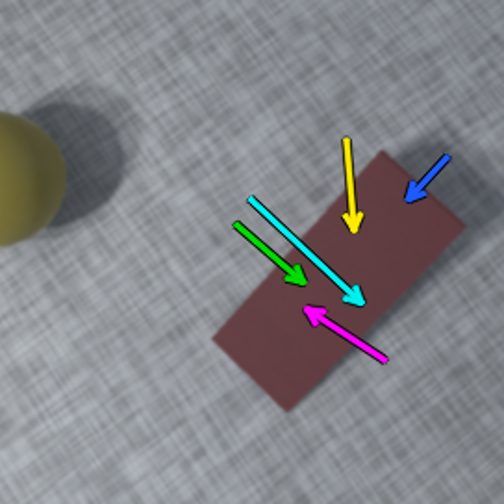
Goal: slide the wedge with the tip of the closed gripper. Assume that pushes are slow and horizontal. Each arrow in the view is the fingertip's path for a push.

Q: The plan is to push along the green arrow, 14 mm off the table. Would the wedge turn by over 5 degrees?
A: Yes
